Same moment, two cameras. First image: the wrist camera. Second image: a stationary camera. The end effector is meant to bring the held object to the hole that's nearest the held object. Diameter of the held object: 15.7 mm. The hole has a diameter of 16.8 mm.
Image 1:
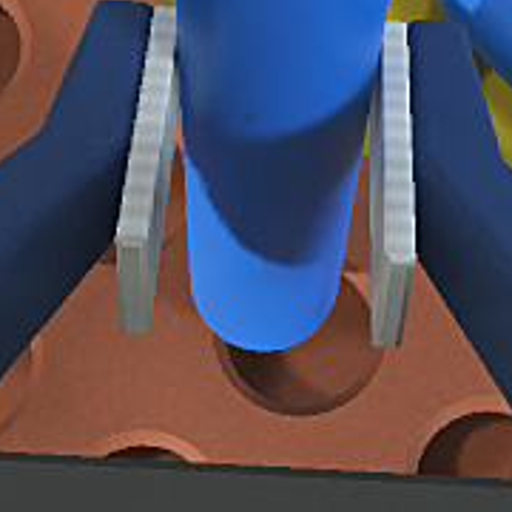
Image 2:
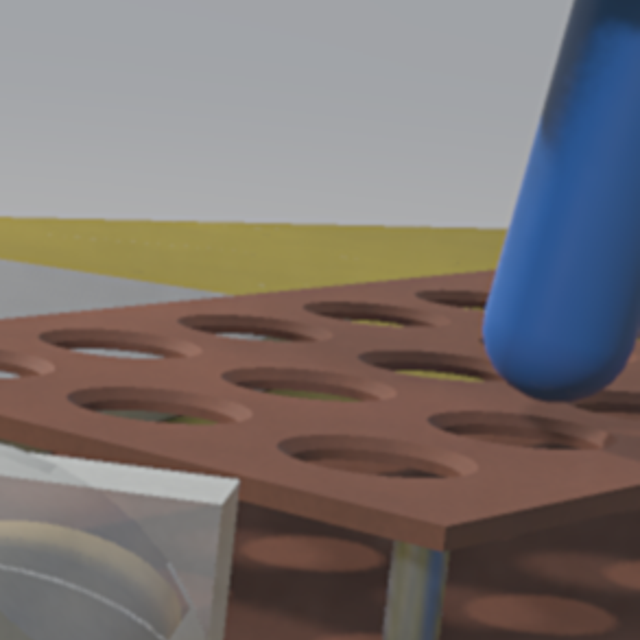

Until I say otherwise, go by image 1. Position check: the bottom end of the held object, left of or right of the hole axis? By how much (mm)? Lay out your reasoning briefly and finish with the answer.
Leading end at [262, 304], hole at [300, 329]
Gap along the axis ≈ 2.8 mm
Pushed straight in, it lands at [263, 310]
Its miss has a component of 37.0 px left
Scale that way ≈ 8.97 px/mm
Offset = 37.0 / 8.97 = 4.1 mm
Answer: Left, 4.1 mm
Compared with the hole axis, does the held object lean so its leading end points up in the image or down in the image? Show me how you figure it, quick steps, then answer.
Leading end at [262, 304]
50 mm back along its center line: [278, 60]
If it were straight, that would be at [251, 143]
The difference has a component of 85.5 px up in the image
At about 11.84 px/mm, that's 85.5 / 11.84 = 7.2 mm
Its rear end leans asin(7.2 / 50) = 8° that way, so its leading end points down in the image
Answer: Down
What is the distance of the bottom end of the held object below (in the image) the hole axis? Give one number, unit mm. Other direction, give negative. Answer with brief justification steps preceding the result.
Leading end at [262, 304], hole at [300, 329]
Gap along the axis ≈ 2.8 mm
Pushed straight in, it lands at [263, 310]
Its miss has a component of 18.3 px up in the image
Scale that way ≈ 8.76 px/mm
Offset = 18.3 / 8.76 = 2.1 mm
Answer: -2.1
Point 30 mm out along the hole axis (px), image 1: [302, 253]
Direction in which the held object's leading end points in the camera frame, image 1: [-0.06, 0.47, 0.88]
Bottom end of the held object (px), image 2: [539, 398]
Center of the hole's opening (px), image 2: [521, 430]
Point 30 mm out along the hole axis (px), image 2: [557, 145]
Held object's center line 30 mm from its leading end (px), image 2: [619, 123]
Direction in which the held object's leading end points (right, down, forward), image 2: [-0.20, 0.95, 0.25]
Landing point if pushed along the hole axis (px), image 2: [536, 424]
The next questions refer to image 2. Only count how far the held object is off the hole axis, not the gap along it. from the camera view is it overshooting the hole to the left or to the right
to the right
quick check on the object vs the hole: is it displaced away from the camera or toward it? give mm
away from the camera, 4.4 mm
